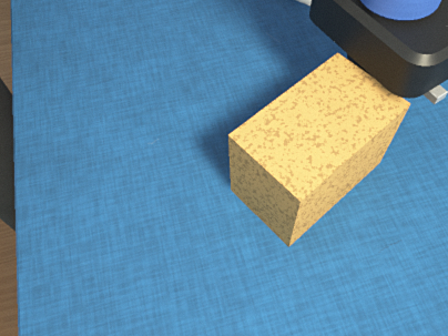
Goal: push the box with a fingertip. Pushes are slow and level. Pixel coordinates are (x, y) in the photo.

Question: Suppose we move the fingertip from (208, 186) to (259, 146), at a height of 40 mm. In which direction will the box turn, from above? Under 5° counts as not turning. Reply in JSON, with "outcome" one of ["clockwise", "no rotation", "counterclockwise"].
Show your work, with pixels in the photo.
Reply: In the photo, it goes mostly right.
The center of mass is at (313, 150). Projected to the push's height, it's at (315, 142).
The push's line passes above the center of mass.
Pushing right, above the center of mass, turns it clockwise.
Answer: {"outcome": "clockwise"}
